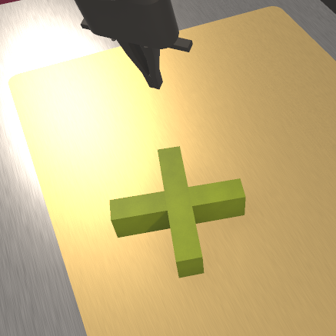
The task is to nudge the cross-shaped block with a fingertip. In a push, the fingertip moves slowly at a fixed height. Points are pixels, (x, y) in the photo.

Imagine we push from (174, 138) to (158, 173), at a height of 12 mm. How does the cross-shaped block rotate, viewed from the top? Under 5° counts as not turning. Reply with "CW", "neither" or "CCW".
CCW
